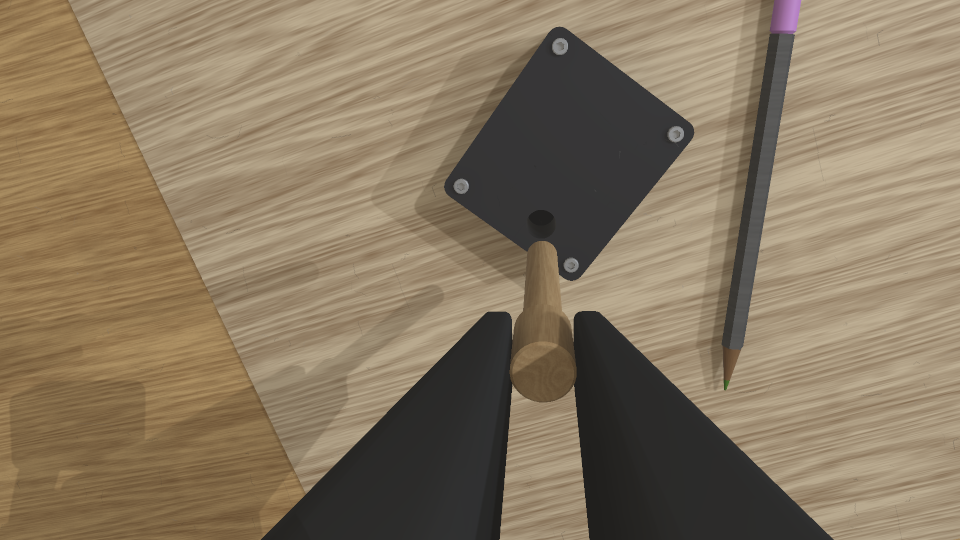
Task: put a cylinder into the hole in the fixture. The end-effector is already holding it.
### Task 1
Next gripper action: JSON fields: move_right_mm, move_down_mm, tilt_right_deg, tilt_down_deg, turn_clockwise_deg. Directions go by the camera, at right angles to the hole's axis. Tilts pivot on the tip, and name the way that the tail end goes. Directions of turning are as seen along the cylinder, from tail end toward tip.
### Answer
{"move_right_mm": -0.2, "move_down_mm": 0.1, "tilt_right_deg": 0, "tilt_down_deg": 0, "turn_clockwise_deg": 0}
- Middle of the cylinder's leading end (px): (542, 255)
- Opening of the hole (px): (541, 224)
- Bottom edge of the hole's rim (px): (540, 238)
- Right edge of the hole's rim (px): (556, 224)
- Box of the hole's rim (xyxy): [526, 209, 556, 238]
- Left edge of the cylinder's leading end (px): (527, 254)
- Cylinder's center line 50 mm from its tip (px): (542, 316)
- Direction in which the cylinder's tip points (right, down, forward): [0.09, -0.29, 0.95]
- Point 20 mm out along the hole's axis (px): (541, 238)
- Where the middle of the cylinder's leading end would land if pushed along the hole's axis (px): (541, 224)
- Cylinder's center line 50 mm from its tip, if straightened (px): (542, 317)
